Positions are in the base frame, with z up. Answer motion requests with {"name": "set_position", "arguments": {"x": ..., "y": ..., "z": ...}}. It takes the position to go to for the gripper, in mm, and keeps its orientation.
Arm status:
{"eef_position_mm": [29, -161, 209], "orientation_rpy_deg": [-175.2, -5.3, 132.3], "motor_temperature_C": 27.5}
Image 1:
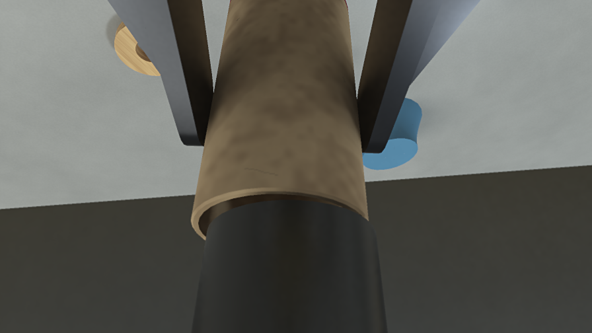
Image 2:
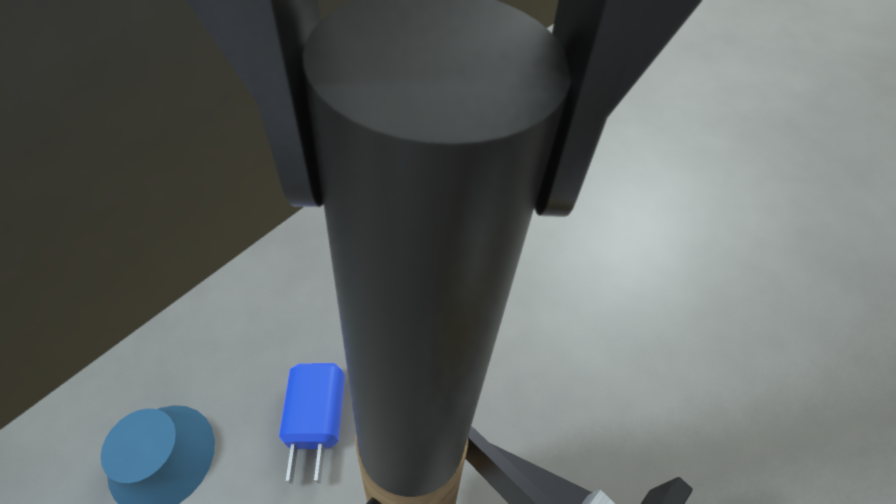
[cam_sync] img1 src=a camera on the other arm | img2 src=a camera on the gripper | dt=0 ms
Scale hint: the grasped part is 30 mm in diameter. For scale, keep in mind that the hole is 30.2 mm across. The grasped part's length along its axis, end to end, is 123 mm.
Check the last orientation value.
[-175.2, -5.3, 132.3]
